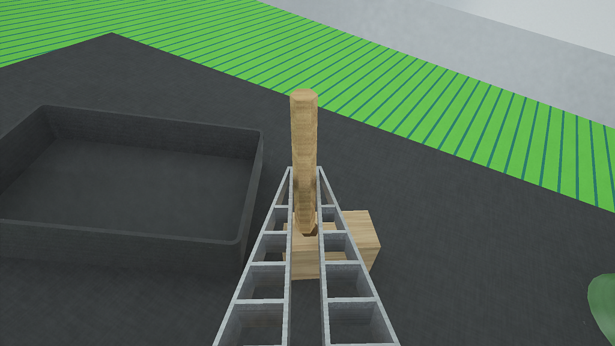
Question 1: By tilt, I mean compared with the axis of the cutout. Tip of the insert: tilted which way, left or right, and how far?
7° to the right
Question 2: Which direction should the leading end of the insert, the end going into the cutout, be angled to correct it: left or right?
left
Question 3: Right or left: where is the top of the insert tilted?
left
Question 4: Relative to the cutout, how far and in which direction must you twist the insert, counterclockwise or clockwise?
Twist it 8° counterclockwise.
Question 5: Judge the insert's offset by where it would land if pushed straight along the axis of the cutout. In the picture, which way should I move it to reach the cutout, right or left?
right
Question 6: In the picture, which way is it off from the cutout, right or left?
left
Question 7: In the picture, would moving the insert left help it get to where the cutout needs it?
No
